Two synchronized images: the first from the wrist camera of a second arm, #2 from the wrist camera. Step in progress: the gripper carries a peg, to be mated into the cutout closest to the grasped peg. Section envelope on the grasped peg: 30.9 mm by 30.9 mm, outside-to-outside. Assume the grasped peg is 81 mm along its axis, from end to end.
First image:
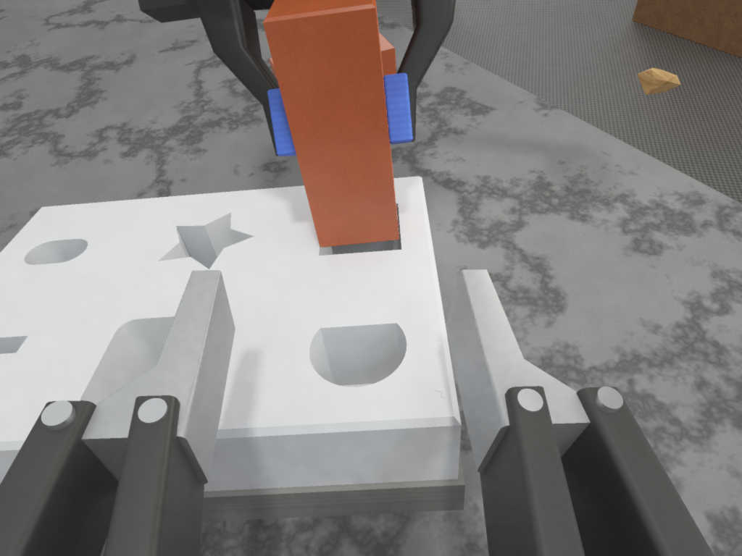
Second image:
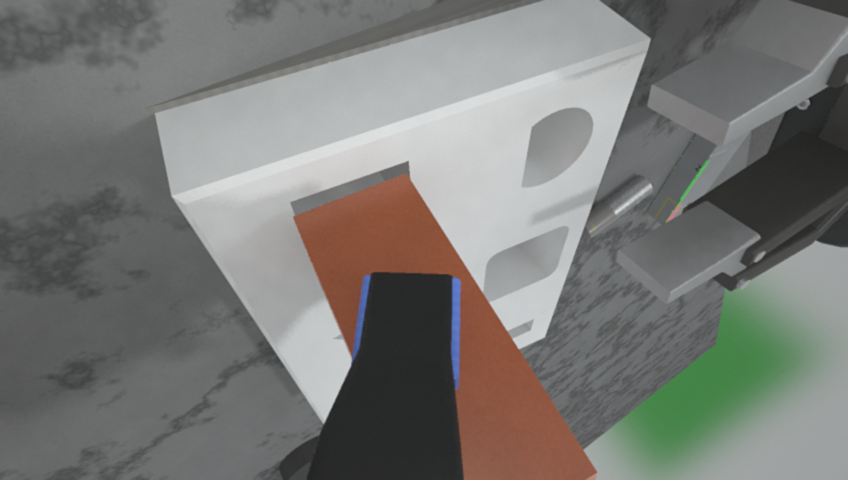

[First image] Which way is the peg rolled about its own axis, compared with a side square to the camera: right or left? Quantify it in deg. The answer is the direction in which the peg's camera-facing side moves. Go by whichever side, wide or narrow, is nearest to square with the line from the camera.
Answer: left, 6°
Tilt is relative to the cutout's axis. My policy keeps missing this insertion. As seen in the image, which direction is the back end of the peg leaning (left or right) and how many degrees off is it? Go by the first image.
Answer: Left, 2 degrees
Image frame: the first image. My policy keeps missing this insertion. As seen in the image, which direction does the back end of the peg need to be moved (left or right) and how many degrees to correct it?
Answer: Right, 2 degrees
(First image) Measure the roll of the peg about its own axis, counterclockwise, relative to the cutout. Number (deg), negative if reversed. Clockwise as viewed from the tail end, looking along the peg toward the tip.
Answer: 0
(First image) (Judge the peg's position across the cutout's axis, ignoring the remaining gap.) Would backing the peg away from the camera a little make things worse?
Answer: Yes
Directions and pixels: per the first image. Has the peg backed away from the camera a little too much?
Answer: Yes
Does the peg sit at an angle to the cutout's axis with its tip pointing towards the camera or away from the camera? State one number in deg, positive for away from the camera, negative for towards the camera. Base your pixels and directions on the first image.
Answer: 1
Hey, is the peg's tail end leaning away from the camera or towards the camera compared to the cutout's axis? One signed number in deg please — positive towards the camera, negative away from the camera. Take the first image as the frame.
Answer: 1
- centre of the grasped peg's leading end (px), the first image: [359, 221]
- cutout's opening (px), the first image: [360, 228]
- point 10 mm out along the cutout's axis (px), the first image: [357, 207]
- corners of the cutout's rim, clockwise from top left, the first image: [324, 209], [398, 203], [401, 249], [318, 255]
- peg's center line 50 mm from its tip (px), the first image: [339, 102]
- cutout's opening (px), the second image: [359, 220]
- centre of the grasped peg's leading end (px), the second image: [358, 228]
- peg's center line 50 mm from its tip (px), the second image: [440, 386]
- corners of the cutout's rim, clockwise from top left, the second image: [289, 202], [408, 160], [415, 234], [317, 272]
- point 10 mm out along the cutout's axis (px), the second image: [372, 246]
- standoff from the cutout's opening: 0.3 cm
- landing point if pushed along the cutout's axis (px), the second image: [355, 222]
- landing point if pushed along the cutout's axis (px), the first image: [360, 226]
